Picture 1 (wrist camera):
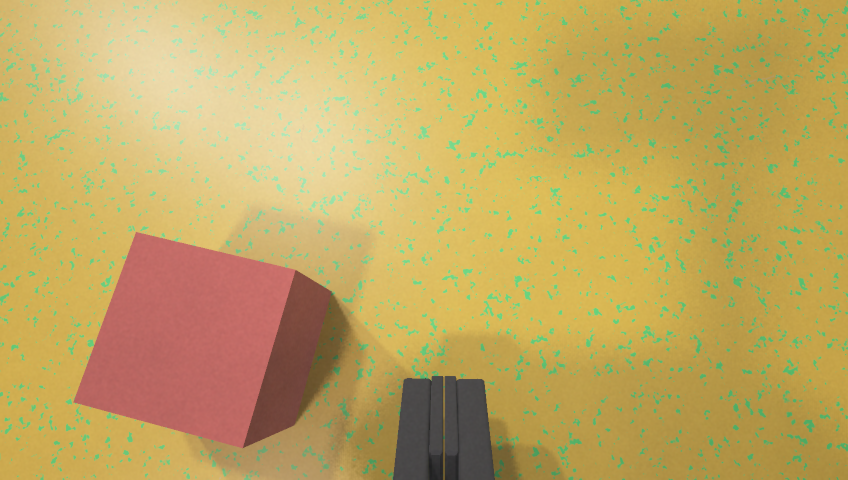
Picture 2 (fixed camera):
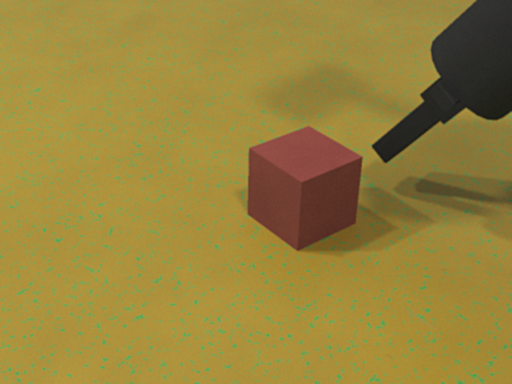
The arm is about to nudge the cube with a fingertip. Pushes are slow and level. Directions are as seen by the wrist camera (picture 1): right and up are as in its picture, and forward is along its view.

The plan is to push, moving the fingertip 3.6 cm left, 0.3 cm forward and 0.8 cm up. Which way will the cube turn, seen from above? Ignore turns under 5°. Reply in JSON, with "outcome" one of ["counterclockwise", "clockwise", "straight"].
{"outcome": "straight"}
